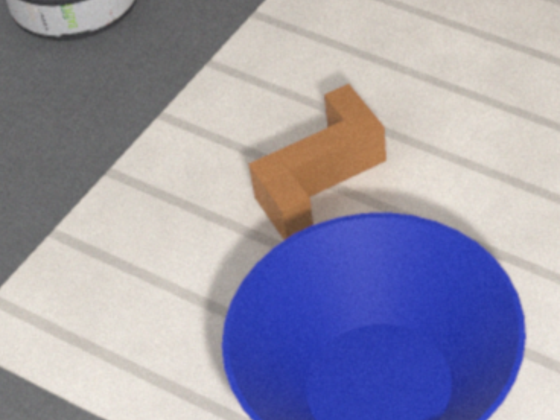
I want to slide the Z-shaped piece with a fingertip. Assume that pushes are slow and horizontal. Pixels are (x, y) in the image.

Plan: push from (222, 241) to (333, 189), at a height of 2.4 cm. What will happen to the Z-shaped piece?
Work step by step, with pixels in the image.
In the image, it goes mostly right.
The center of mass is at (319, 162). Projected to the push's height, it's at (318, 151).
The push's line passes below the center of mass.
Pushing right, below the center of mass, turns it counterclockwise.
Answer: It slides, and turns counterclockwise by about 30° (seen from above).
